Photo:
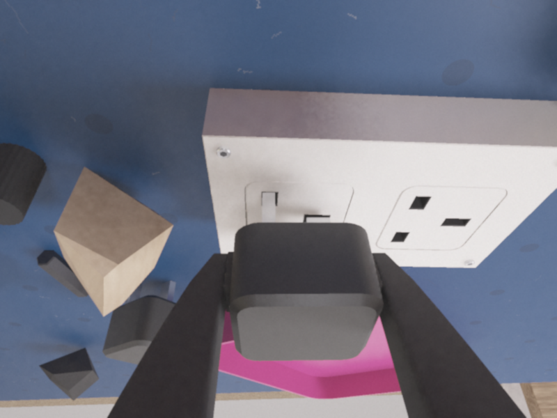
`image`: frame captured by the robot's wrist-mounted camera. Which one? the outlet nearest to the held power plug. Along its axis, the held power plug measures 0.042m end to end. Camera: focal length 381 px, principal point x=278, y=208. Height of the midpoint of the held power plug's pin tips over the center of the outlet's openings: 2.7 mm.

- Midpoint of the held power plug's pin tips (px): x=296, y=220
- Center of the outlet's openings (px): x=295, y=218
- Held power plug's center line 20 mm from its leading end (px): x=299, y=269
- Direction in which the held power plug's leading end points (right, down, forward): [-0.02, -0.73, 0.68]
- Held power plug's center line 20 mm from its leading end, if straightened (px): x=297, y=273
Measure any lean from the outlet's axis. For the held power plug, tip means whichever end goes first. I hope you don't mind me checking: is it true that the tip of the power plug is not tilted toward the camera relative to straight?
Yes
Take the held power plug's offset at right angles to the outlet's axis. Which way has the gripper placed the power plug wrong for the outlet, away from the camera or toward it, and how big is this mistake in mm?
Toward the camera, 2.6 mm.
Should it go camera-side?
No.
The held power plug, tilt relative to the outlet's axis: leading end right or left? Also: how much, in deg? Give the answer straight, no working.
1° left
